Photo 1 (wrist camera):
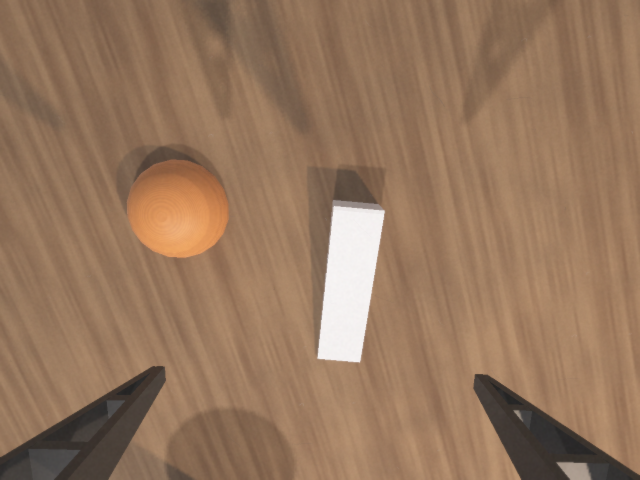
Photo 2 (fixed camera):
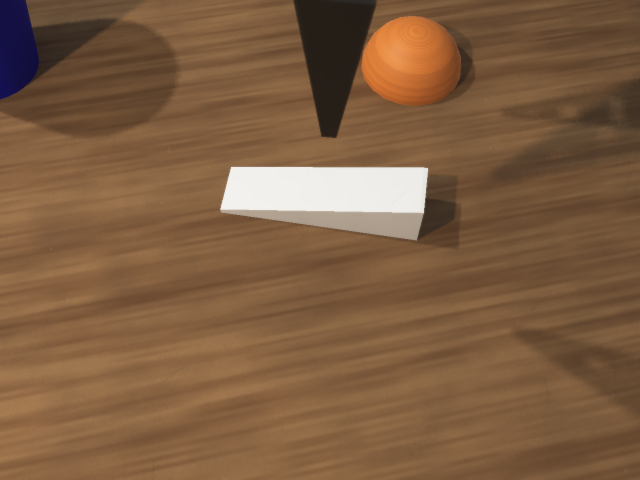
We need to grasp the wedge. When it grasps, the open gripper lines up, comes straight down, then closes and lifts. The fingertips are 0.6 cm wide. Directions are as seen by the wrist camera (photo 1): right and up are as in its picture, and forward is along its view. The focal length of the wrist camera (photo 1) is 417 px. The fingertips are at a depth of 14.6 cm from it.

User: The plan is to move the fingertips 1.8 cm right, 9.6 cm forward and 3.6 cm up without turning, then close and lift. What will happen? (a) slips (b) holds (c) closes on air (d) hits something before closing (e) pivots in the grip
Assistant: b

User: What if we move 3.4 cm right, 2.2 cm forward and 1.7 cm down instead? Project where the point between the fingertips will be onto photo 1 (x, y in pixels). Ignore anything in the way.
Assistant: [403, 402]

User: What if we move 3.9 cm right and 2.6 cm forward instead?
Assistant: [413, 356]

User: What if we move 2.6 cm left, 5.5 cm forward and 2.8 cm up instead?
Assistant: [264, 281]

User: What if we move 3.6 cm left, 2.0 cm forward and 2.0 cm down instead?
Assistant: [228, 411]
